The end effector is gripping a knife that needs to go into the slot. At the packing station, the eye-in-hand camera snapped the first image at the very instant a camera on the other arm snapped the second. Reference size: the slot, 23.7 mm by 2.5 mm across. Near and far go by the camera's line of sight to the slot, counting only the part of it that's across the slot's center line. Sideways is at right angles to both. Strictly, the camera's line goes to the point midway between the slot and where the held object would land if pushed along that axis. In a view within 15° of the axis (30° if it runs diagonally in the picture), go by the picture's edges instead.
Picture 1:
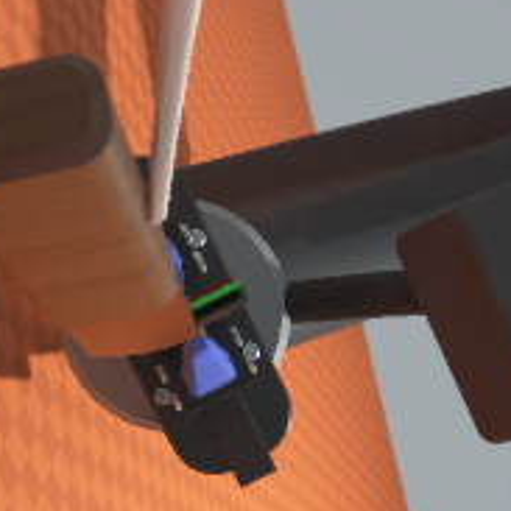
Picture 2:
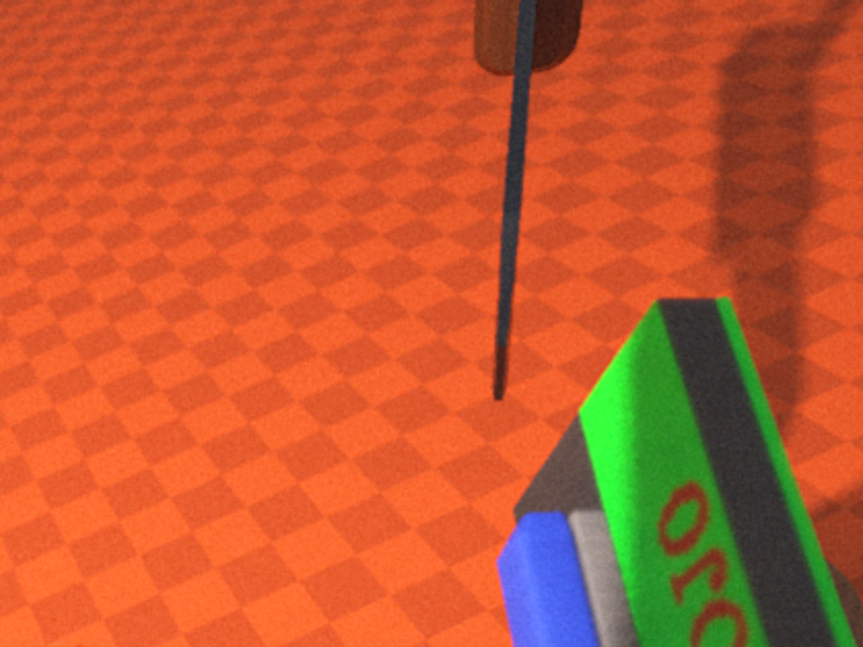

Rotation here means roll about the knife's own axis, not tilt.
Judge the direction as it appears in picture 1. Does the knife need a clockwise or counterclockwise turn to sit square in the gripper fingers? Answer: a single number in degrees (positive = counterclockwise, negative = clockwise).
-9

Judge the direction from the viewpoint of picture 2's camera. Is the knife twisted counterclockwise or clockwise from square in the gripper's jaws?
Clockwise

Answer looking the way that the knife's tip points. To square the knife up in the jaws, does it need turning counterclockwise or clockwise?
Clockwise

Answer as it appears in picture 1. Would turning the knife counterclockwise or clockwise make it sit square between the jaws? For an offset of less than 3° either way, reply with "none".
Clockwise
